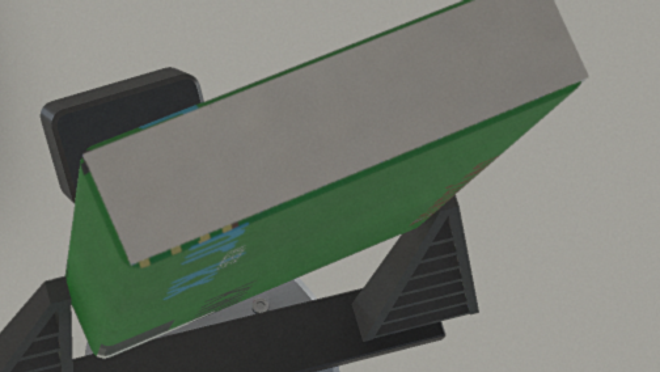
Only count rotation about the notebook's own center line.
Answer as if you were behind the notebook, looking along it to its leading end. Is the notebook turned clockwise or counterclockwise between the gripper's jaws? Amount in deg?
9° clockwise
